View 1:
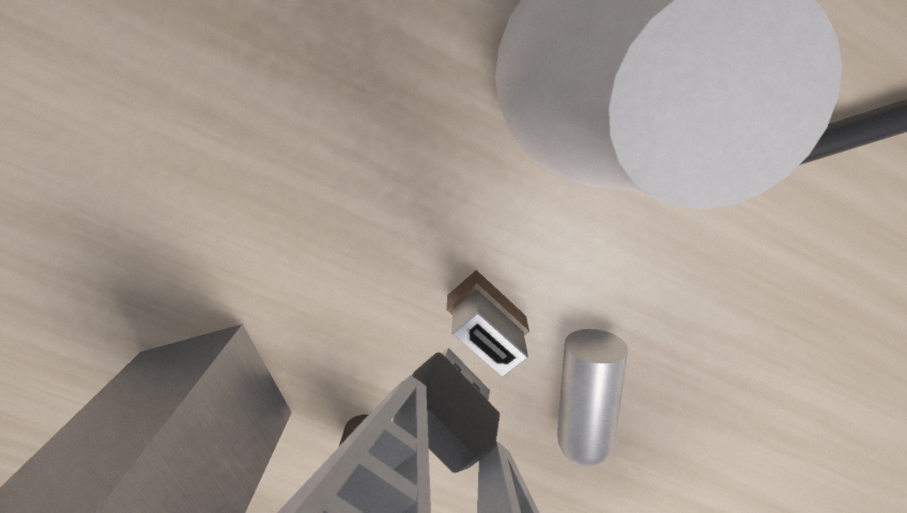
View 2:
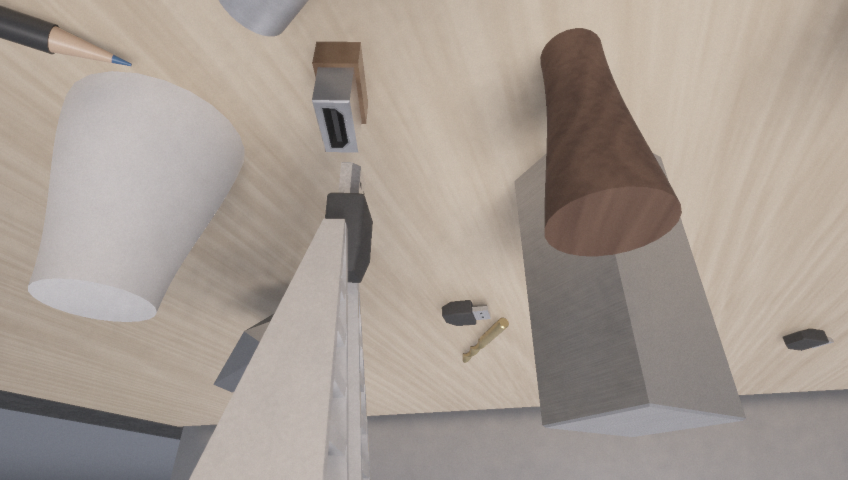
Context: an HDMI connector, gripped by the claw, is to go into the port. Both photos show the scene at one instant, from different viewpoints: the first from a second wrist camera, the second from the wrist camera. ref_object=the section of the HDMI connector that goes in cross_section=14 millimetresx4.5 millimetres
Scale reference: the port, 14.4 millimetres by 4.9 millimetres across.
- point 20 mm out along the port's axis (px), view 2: (327, 191)
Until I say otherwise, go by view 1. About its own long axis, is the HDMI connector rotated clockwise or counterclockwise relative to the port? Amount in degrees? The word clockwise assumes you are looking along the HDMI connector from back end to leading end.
0 deg
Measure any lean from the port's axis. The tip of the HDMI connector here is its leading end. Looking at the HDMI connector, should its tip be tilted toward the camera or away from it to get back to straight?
toward
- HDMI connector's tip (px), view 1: (462, 374)
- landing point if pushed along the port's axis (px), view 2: (358, 141)
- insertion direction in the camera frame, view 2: [0.01, -0.86, 0.51]
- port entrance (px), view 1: (490, 346)
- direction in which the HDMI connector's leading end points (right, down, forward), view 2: [0.03, -0.95, 0.30]
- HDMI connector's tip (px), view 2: (354, 174)
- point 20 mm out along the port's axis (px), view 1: (494, 398)
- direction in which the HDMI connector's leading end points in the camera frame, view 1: [0.17, -0.23, 0.96]
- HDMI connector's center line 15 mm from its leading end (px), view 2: (349, 230)
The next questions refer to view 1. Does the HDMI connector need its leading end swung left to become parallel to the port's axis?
yes
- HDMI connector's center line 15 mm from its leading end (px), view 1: (451, 407)
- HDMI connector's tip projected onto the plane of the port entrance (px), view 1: (463, 347)
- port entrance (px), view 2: (336, 129)
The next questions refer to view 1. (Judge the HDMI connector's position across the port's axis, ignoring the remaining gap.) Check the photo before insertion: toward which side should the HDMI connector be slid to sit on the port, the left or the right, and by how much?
The right, 6.9 mm
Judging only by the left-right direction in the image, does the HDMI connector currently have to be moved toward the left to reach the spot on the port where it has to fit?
No
